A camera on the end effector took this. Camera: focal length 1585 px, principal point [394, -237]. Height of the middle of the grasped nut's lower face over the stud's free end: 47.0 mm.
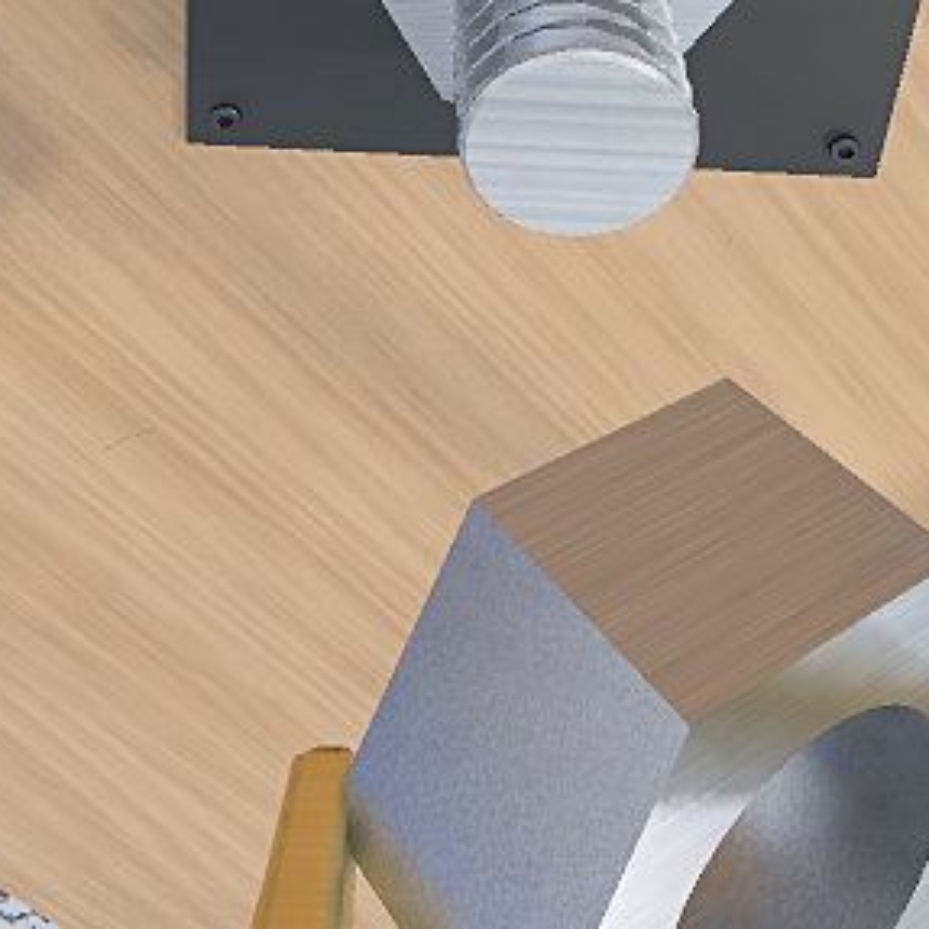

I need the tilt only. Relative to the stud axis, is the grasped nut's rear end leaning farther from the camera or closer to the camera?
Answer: closer

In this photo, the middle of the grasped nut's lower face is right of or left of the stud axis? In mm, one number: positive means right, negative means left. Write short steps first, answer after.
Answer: Leading end at [594, 660], stud at [579, 150]
Gap along the axis ≈ 47.0 mm
Pushed straight on, it lands at [545, 195]
Its miss has a component of 39.1 px left
Scale that way ≈ 10.39 px/mm
Offset = 39.1 / 10.39 = 3.8 mm
=> -3.8

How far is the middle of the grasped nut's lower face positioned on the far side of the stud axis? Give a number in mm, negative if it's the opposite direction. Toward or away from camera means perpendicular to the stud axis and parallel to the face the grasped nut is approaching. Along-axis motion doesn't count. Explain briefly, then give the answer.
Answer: Leading end at [594, 660], stud at [579, 150]
Gap along the axis ≈ 47.0 mm
Pushed straight on, it lands at [545, 195]
Its miss has a component of 41.1 px farther from the camera
Scale that way ≈ 7.96 px/mm
Offset = 41.1 / 7.96 = 5.2 mm
=> +5.2

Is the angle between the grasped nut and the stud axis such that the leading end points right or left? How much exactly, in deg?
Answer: left, 34°
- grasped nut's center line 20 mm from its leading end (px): [805, 887]
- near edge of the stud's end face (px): [568, 60]
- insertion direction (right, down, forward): [0.01, -0.46, 0.89]
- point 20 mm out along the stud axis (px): [601, 311]
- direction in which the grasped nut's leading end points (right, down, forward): [-0.54, -0.23, 0.81]
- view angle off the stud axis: 41°
